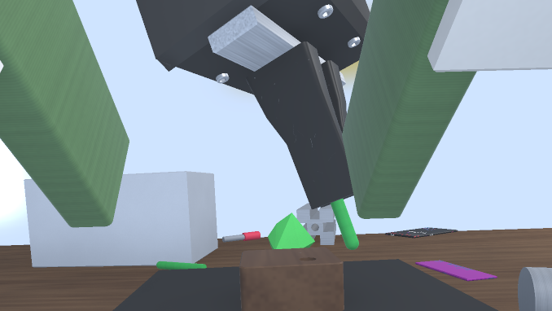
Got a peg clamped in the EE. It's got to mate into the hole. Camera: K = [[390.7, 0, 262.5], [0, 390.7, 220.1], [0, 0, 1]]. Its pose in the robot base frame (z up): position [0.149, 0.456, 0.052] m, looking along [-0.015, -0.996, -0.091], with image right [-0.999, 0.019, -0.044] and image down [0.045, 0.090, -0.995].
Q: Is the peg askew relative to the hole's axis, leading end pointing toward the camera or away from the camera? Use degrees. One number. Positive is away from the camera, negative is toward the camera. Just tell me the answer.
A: -6
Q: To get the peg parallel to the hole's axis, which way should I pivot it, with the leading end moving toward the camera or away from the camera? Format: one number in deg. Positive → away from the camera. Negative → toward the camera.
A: 6
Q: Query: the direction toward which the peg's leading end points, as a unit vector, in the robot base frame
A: [-0.28, 0.16, -0.95]
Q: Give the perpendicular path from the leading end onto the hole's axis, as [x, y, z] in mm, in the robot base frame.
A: [17.4, -3.9, 0.0]
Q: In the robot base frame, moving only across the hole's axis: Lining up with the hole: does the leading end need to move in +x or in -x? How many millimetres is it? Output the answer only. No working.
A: 17.4 mm +x
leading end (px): [354, 249]
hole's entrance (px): [307, 259]
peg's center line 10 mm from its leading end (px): [345, 224]
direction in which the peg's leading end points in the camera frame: [0.33, 0.94, -0.07]
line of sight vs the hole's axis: 79°
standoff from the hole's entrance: 3.6 mm
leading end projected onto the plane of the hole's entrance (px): [354, 258]
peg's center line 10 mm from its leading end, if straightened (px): [353, 223]
